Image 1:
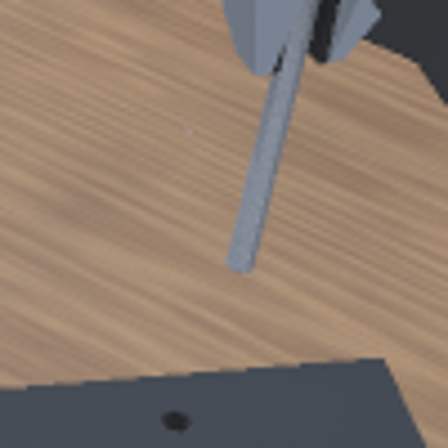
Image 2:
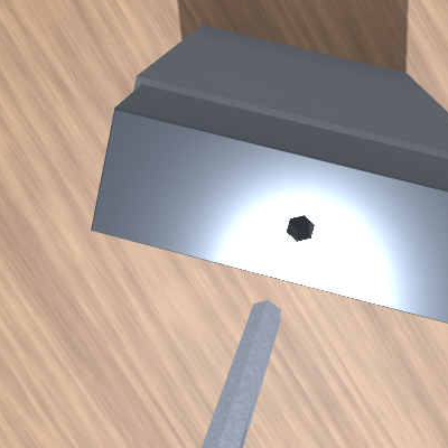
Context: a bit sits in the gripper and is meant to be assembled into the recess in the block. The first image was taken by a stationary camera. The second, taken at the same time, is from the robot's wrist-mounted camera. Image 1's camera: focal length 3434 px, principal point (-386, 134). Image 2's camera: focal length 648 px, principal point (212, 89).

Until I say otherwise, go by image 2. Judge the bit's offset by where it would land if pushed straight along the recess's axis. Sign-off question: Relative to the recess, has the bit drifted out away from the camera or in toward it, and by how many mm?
In toward the camera, 1.6 mm
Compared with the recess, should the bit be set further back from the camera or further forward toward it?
Further back
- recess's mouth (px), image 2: (300, 228)
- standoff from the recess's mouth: 32.4 mm
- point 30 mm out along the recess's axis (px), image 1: (202, 281)
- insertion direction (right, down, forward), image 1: [-0.03, 0.78, 0.62]
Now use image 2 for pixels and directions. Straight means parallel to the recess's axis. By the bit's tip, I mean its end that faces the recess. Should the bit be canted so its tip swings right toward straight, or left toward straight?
Left
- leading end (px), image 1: (239, 268)
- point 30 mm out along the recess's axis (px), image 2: (304, 314)
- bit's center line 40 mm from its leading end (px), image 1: (296, 35)
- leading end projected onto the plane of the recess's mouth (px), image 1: (210, 419)
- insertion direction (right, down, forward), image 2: [0.11, -0.20, 0.97]
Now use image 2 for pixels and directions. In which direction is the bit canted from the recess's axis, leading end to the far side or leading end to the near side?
near side
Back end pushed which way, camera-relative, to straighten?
Toward the camera.
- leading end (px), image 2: (267, 311)
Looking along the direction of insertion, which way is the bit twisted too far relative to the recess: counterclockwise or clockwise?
counterclockwise
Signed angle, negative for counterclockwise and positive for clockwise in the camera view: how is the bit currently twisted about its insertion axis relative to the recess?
-10.6°
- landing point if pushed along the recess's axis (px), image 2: (272, 219)
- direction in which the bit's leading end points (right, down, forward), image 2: [0.29, -0.36, 0.89]
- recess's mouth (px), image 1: (177, 421)
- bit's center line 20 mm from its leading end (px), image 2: (227, 431)
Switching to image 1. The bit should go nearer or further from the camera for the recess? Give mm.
Nearer, 1.8 mm.
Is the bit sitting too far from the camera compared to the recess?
Yes
